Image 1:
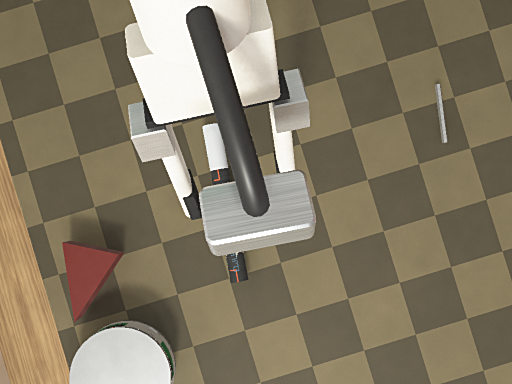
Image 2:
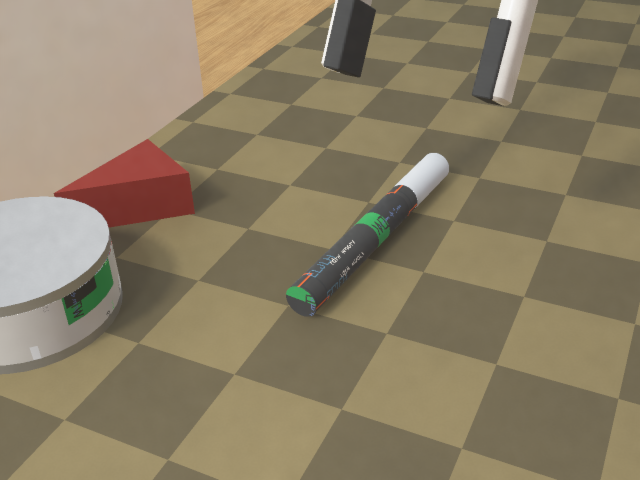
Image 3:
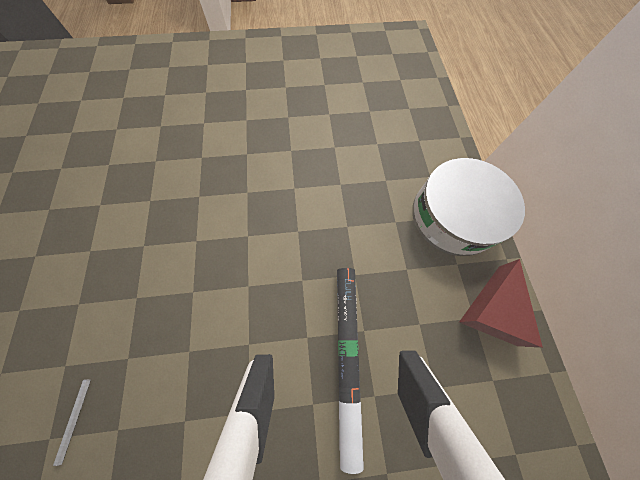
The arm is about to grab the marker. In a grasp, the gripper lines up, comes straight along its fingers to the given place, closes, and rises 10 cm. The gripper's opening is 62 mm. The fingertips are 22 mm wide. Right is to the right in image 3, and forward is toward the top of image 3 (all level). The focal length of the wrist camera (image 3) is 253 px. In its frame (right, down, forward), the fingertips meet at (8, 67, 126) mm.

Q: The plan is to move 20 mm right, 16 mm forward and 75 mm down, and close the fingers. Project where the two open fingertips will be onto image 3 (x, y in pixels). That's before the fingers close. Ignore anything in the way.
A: (314, 338) and (392, 336)

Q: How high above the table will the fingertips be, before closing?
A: 11 mm

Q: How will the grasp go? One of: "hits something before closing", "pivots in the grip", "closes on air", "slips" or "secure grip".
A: secure grip
